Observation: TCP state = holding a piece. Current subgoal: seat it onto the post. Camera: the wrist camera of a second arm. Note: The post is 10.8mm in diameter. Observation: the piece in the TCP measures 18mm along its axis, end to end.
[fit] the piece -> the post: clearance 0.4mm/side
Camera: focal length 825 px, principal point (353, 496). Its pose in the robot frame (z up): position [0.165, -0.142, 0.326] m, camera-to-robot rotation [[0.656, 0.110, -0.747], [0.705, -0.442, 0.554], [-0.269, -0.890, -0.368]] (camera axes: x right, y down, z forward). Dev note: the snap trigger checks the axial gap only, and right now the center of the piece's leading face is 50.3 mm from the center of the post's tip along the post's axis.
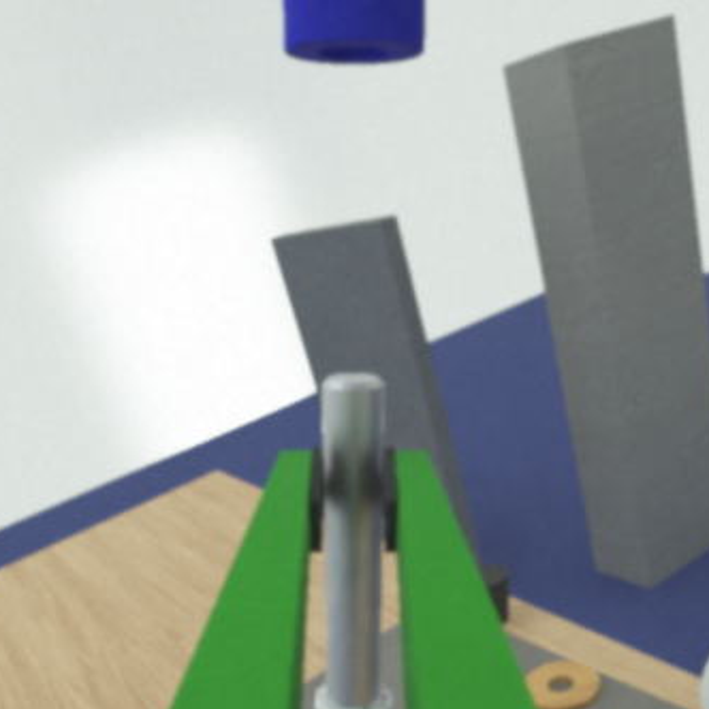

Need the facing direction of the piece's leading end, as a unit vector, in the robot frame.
[-0.14, -0.24, -0.96]
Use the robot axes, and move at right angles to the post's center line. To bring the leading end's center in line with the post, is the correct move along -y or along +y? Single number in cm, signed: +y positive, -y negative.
-0.01
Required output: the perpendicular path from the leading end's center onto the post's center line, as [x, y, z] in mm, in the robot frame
[-0.1, -0.1, 0.0]
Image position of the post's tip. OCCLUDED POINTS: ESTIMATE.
(353, 378)
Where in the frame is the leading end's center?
(354, 53)
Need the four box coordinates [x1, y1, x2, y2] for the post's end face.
[328, 373, 378, 382]
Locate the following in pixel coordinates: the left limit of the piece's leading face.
(283, 53)
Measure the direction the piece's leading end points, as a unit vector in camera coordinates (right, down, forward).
[0.00, 0.95, 0.33]
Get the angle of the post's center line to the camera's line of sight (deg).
79.2°
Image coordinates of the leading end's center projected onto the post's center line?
(353, 53)
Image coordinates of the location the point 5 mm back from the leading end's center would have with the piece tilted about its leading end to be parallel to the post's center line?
(354, 16)
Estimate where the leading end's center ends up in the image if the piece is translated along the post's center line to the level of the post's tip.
(354, 378)
